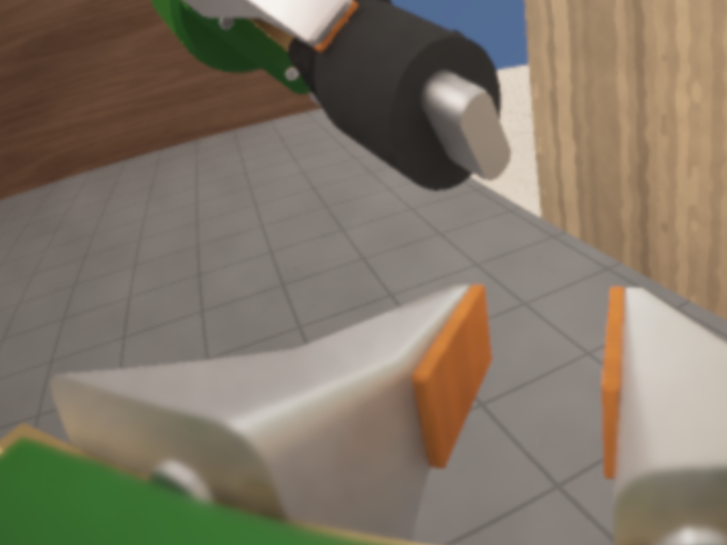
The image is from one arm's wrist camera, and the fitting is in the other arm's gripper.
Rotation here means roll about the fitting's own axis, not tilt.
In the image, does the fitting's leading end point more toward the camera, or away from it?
Toward

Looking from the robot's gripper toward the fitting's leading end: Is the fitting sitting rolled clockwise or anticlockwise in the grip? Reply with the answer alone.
Anticlockwise
